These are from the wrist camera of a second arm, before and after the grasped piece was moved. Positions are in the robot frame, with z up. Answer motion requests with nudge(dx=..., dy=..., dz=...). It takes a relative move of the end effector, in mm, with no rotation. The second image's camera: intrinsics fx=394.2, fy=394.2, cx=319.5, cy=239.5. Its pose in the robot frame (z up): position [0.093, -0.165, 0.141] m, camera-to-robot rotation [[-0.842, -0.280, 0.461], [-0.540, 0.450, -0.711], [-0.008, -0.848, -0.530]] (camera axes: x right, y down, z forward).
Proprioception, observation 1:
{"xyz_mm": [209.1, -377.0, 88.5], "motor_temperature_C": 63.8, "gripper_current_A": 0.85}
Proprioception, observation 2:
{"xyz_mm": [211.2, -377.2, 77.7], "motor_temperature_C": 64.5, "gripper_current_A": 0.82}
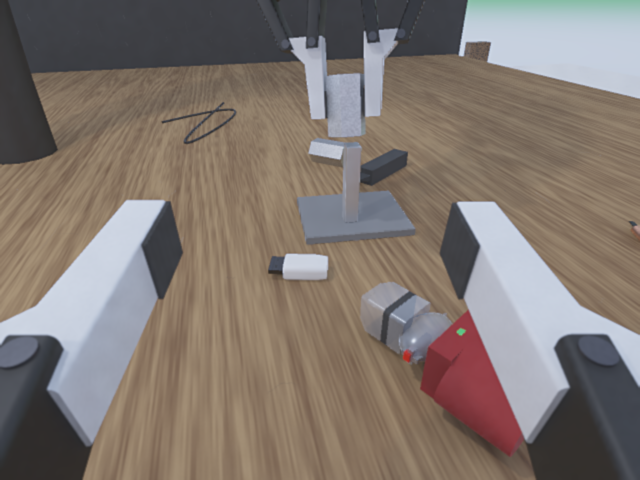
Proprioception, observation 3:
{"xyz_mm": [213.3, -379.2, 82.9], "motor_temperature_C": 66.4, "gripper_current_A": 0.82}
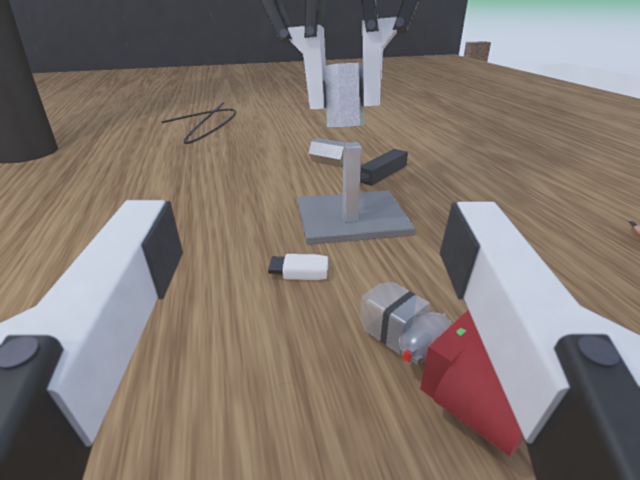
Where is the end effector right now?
[213.3, -379.2, 82.9]
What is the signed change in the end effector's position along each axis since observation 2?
[2.1, -2.0, 5.2]
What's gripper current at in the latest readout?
0.82 A
